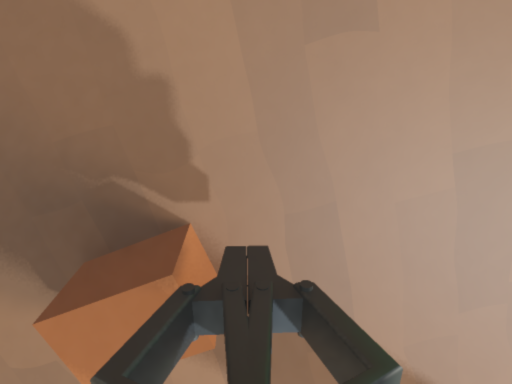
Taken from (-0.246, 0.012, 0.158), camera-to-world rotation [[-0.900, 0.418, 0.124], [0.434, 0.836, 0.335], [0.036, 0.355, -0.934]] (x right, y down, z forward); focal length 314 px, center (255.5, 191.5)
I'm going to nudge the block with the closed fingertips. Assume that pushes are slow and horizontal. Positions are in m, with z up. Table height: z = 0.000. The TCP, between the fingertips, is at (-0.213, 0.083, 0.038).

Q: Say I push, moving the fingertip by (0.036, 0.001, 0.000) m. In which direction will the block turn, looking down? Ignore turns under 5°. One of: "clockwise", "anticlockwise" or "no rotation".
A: no rotation

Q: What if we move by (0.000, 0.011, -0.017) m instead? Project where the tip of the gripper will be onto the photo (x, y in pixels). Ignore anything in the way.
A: (255, 258)

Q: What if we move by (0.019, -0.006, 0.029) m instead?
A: (192, 313)
